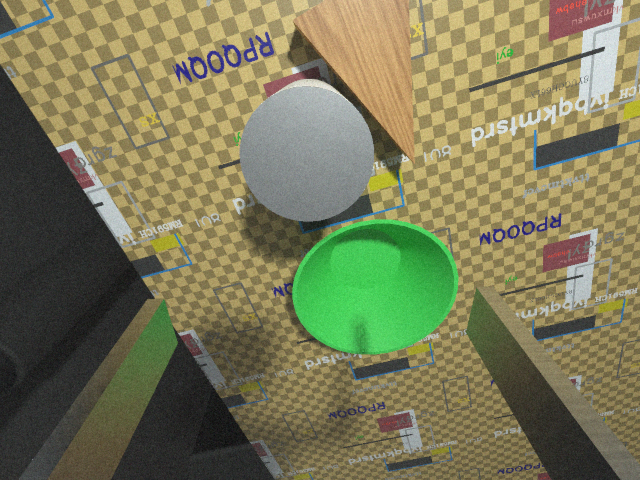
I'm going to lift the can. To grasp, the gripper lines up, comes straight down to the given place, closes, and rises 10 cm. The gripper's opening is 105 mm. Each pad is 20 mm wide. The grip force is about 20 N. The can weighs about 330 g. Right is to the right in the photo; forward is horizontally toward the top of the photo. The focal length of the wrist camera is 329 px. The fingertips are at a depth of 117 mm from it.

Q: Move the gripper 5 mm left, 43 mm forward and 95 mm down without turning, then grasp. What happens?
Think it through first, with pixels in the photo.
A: Open fingertips: (212, 140) and (403, 133)
Their height above the table: 97 mm
Way in: clear.
The fingers overlap it by 25 mm from their tips.
Width at the pads: 65 mm
Once gripped, the pads press on it head-on.
Weight: about 330 g
Center of mass: (308, 137), 6 mm horizontally from the middle of where it's gripped
The pads can hold that.
Answer: It's held firmly, and lifts cleanly.
